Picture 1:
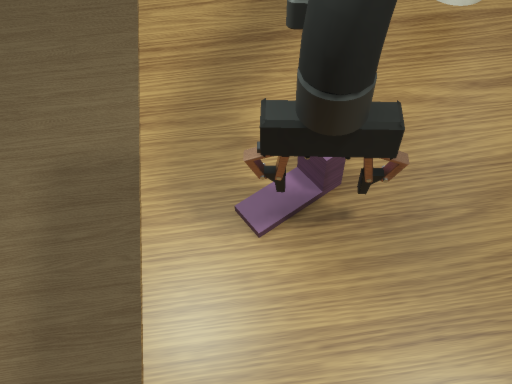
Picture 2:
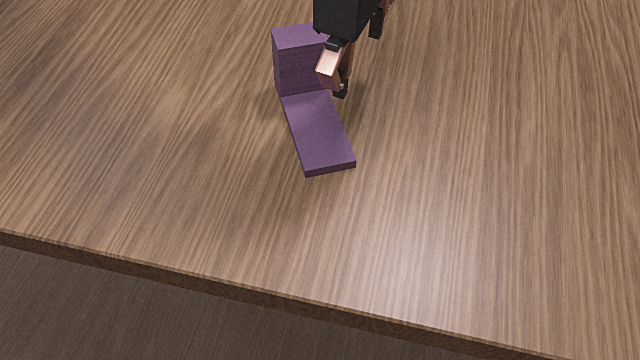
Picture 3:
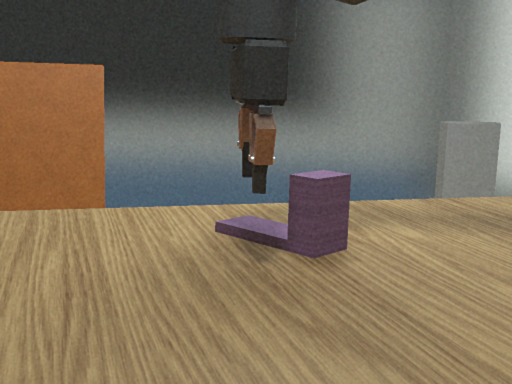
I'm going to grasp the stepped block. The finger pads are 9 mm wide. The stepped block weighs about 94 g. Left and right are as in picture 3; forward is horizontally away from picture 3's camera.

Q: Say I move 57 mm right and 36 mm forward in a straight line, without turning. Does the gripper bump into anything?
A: Yes
